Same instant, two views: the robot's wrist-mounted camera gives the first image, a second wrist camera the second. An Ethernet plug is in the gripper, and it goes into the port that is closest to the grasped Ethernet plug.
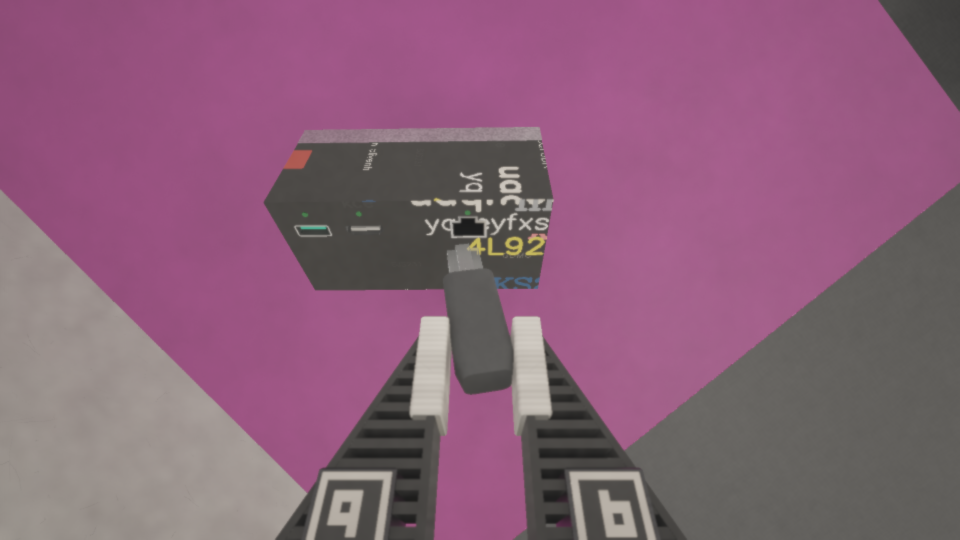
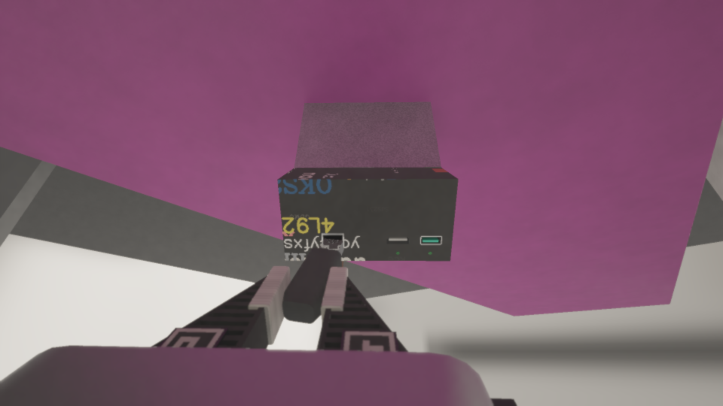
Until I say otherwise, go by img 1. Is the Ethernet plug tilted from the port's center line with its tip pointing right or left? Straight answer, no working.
Left
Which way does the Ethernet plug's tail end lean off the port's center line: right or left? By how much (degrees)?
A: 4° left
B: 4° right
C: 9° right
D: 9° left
C
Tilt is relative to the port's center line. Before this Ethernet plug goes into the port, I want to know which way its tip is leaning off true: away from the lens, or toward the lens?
Away from the lens
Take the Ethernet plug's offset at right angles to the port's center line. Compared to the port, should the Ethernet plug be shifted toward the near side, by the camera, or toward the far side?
Toward the near side, 2.8 mm.
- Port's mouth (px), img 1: (468, 229)
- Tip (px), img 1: (462, 255)
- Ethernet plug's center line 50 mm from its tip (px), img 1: (485, 371)
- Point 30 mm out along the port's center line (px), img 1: (466, 290)
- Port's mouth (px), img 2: (332, 240)
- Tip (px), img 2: (333, 244)
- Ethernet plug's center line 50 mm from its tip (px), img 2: (301, 306)
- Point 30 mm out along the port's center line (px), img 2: (326, 264)
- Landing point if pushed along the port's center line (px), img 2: (336, 236)
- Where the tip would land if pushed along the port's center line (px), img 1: (463, 234)
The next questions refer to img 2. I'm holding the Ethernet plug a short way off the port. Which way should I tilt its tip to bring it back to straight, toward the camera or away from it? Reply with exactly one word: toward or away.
away
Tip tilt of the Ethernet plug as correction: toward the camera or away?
As correction, the tip should be tilted 9° away from the camera.
